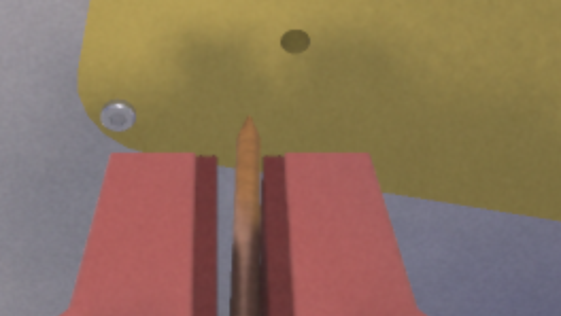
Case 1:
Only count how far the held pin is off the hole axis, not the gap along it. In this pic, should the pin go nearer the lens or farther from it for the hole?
Nearer

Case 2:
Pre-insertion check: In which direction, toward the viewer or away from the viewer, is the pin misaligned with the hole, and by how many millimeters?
Away from the viewer, 1.6 mm

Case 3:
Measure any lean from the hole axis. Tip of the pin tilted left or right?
Right

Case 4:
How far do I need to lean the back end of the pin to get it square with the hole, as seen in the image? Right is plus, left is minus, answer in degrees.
2°

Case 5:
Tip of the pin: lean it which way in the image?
Left

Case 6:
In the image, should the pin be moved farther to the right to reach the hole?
Yes
